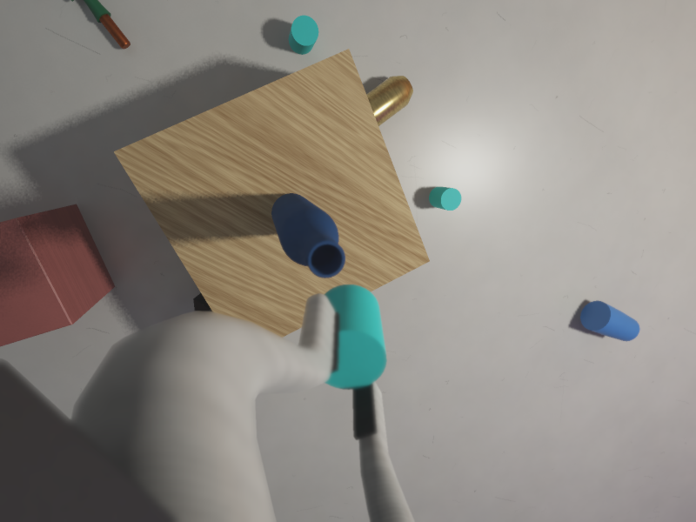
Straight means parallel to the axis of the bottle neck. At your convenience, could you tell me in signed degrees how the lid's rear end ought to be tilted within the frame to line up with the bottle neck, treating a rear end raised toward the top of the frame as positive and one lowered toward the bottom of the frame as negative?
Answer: +11.1°
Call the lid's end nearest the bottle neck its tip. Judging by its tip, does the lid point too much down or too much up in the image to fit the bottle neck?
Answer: up
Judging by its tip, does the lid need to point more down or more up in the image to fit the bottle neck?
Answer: down
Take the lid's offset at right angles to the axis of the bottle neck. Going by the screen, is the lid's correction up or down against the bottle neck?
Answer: The correction is up on the screen.
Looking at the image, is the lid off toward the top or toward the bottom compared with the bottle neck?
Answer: It's off toward the bottom of the image.
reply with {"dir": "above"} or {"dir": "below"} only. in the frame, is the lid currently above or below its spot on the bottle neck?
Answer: {"dir": "below"}
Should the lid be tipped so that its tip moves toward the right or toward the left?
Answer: Its tip should move toward the left.
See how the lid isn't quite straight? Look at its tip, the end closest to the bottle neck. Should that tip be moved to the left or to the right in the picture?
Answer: Left
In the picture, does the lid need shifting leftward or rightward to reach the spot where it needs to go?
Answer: It needs shifting leftward.
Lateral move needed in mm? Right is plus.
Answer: -4 mm
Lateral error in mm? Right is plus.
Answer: 4 mm
